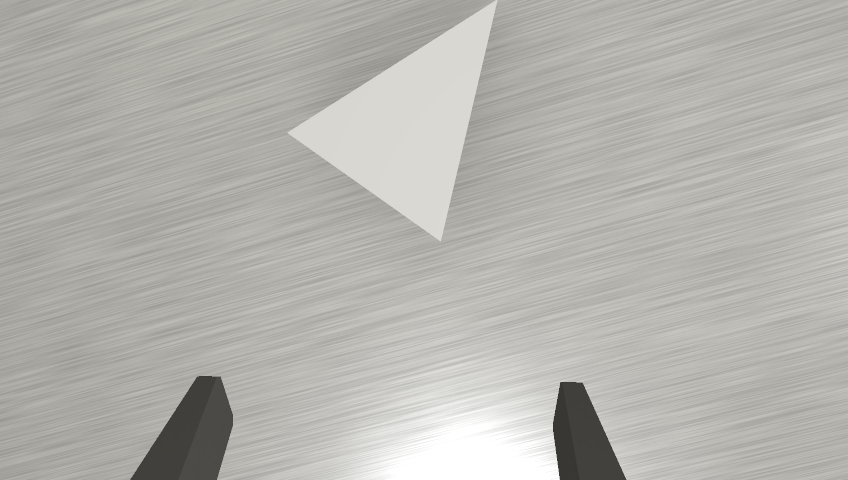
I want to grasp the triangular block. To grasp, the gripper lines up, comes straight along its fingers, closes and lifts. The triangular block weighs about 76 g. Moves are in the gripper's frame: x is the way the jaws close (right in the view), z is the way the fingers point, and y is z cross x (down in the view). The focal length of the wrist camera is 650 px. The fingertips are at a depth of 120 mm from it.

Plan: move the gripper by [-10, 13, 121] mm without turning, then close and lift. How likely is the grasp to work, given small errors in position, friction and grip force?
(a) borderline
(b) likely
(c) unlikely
a

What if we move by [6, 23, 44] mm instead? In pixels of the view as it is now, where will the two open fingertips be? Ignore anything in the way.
[312, 314] and [546, 317]
